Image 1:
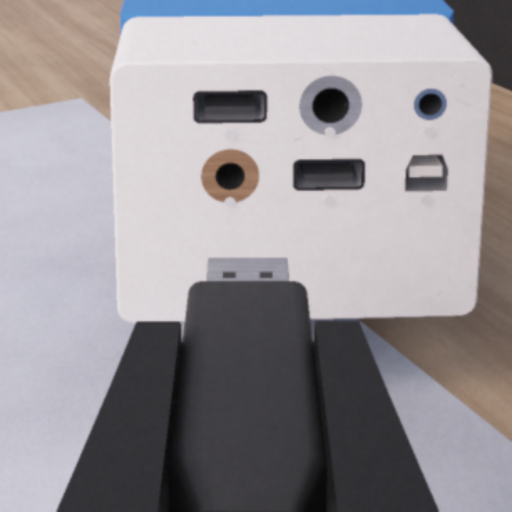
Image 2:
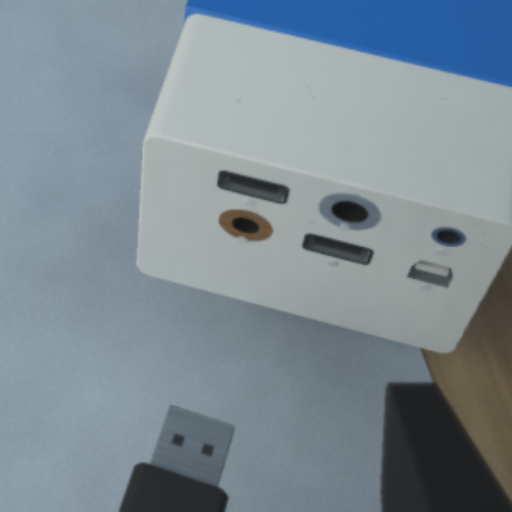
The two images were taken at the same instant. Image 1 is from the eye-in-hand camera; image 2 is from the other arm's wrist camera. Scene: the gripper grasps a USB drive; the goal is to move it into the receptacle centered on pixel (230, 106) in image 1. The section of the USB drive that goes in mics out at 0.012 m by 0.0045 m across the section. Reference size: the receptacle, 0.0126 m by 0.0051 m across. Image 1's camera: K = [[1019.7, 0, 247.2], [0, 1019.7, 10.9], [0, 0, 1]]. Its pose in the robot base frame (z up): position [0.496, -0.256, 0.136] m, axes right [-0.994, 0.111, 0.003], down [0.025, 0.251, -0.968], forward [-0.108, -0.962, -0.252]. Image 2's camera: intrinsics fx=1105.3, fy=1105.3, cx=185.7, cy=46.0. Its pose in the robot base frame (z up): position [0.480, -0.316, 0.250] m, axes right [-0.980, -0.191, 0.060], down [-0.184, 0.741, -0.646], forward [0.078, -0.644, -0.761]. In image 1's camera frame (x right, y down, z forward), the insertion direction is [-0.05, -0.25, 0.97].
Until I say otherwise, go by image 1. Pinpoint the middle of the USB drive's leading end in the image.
(247, 269)

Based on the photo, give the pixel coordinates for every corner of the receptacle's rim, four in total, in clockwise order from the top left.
(196, 94), (263, 93), (263, 119), (196, 120)

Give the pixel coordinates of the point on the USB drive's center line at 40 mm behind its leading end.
(247, 444)

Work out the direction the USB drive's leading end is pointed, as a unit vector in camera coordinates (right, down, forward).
[0.00, -0.24, 0.97]

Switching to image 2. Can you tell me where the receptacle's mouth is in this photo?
(252, 187)

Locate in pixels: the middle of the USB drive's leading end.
(201, 419)

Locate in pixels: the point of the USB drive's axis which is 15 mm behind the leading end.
(175, 502)

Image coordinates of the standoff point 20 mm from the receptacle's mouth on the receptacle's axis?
(229, 276)

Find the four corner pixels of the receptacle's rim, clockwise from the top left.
(222, 171), (286, 188), (283, 202), (220, 186)

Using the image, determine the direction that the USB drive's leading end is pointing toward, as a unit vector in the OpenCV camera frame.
[0.30, -0.71, 0.64]

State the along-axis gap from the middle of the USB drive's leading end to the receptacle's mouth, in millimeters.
42.9 mm

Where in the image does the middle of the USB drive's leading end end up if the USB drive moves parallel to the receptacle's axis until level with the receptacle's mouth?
(253, 217)

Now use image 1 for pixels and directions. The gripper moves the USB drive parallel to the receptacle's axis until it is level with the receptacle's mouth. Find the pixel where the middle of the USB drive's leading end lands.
(237, 158)

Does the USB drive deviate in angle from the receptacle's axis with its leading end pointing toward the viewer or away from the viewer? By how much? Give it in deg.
Away, 1°

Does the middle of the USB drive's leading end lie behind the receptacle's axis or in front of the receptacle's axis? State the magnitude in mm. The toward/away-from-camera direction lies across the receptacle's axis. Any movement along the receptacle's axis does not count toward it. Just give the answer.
Behind, 10.5 mm

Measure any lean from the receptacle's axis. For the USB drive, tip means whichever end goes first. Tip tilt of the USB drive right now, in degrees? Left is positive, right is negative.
-3°

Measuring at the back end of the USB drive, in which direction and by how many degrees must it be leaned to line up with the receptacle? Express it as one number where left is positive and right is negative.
-3°

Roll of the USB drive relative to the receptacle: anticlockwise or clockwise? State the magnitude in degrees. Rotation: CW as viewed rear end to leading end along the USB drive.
0°

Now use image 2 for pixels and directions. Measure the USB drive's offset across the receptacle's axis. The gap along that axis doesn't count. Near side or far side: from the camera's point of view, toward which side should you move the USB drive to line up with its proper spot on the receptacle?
Near side

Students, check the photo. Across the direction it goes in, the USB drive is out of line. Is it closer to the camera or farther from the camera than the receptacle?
Farther

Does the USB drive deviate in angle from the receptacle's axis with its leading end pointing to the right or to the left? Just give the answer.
Right

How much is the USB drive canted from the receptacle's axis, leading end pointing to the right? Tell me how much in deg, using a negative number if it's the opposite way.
3
